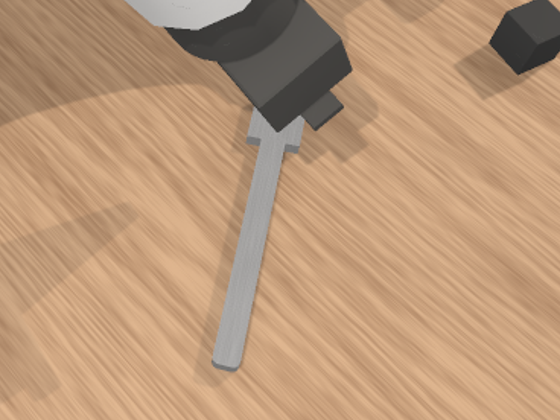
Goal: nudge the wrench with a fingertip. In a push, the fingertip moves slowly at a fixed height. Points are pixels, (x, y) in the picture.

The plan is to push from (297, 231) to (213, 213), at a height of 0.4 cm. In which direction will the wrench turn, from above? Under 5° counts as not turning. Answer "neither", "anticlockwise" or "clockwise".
clockwise
